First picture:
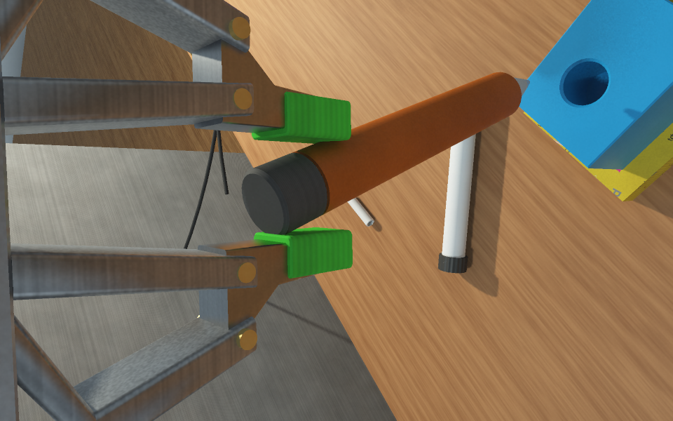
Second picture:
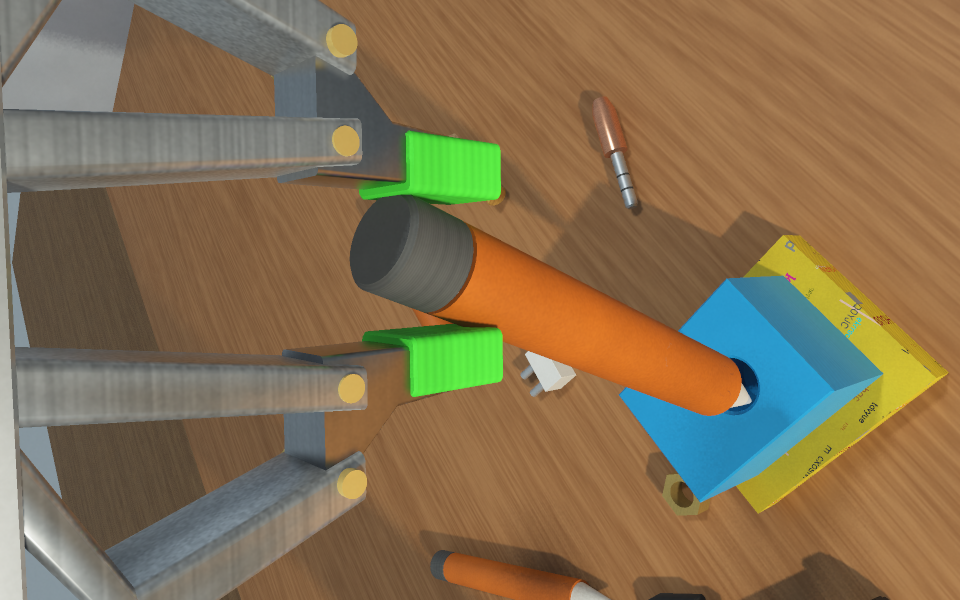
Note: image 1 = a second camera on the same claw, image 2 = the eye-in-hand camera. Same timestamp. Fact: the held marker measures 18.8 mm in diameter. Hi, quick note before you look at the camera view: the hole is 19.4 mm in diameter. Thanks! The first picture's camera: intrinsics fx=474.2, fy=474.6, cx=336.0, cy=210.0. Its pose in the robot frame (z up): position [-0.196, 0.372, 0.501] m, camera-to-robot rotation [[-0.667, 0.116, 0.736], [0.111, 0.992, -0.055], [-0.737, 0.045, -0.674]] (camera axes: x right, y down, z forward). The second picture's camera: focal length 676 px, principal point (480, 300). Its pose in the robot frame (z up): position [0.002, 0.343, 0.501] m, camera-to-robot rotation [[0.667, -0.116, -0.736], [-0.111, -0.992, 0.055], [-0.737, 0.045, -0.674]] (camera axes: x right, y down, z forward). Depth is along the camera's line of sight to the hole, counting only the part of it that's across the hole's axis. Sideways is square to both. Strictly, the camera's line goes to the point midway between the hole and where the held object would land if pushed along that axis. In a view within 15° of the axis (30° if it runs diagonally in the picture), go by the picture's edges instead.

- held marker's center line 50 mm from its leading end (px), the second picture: (669, 365)
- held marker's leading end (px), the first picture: (528, 82)
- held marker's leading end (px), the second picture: (748, 400)
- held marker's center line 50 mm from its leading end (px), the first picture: (468, 109)
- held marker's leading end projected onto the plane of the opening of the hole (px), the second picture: (775, 392)
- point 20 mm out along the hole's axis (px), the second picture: (701, 392)
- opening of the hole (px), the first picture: (584, 83)
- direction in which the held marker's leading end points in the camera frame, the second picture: [0.69, 0.29, 0.66]
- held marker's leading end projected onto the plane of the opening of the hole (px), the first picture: (547, 87)
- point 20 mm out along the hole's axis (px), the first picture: (565, 76)
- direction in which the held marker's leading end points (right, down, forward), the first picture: [0.70, -0.37, 0.61]
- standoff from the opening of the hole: 19.8 mm

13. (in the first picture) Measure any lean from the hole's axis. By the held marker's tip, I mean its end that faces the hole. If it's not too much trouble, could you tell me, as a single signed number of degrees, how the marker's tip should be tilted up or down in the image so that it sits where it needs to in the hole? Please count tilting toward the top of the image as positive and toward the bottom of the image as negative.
-18°

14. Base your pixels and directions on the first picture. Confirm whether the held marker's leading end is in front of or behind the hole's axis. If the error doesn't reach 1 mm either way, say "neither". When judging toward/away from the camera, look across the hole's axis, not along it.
behind

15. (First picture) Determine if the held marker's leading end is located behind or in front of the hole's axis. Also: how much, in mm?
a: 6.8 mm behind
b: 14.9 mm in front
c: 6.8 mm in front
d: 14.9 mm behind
d
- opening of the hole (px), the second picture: (730, 384)

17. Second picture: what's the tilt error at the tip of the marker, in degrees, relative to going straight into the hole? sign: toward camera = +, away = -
-8°

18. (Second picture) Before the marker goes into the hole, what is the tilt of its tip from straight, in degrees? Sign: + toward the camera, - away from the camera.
-8°
